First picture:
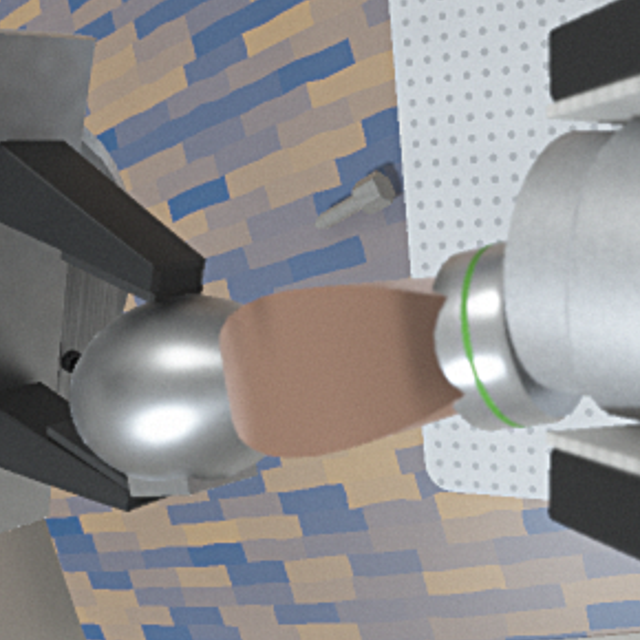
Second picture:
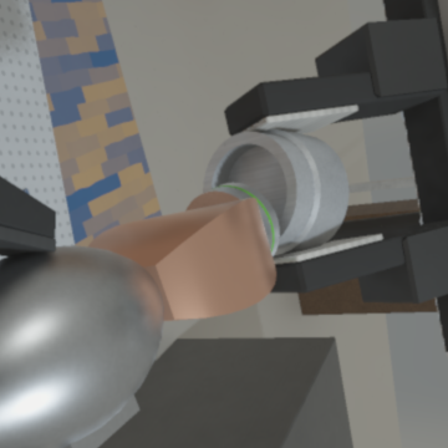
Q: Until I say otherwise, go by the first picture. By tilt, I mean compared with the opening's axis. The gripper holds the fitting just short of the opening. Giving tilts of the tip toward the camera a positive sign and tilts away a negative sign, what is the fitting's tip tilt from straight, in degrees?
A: -4°
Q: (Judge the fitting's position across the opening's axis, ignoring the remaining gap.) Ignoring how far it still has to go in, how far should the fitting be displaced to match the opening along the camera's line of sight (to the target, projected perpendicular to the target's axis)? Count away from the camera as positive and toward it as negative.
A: -1.6 mm
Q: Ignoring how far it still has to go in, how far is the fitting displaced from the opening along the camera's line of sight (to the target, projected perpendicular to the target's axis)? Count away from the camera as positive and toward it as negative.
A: +1.6 mm
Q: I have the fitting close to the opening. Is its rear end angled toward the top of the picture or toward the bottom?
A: Bottom
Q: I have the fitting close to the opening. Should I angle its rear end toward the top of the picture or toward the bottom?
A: Top
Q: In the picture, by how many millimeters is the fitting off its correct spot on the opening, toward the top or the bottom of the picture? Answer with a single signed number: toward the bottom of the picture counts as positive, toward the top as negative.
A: +7.7 mm
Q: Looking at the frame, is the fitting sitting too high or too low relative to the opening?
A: Too low
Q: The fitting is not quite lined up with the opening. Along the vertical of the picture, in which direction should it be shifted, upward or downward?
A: Upward
